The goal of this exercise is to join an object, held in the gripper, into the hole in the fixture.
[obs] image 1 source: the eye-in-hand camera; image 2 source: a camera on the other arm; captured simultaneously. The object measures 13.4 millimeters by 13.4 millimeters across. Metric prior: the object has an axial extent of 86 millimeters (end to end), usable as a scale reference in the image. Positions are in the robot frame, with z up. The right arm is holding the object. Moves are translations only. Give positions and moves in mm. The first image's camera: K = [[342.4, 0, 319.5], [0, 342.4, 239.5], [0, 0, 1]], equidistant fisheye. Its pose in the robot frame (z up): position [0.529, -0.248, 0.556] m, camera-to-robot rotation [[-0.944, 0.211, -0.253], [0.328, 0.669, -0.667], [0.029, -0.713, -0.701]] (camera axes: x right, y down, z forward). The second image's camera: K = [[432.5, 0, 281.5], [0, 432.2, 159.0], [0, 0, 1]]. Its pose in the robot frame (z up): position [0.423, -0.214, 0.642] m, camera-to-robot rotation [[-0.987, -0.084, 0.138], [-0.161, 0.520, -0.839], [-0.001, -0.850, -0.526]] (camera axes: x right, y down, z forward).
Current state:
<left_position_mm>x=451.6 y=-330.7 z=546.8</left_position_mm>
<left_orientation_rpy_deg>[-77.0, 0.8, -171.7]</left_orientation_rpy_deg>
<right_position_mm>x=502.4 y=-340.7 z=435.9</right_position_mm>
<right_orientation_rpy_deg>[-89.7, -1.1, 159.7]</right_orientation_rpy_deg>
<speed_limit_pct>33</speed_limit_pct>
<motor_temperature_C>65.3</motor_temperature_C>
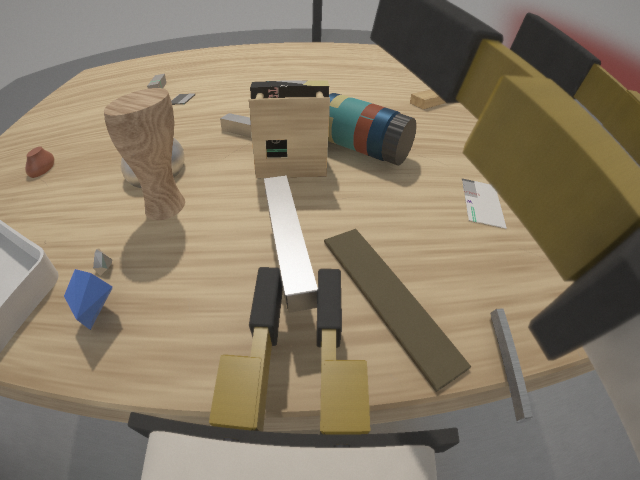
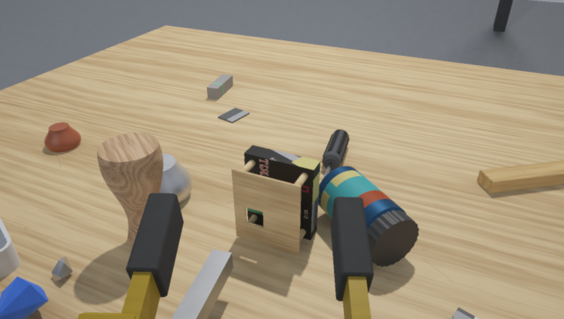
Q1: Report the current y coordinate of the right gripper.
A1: -340.7 mm
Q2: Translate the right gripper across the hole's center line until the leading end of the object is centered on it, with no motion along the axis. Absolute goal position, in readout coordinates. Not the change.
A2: x=503.7 y=-341.0 z=435.2
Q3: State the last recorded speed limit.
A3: 33%
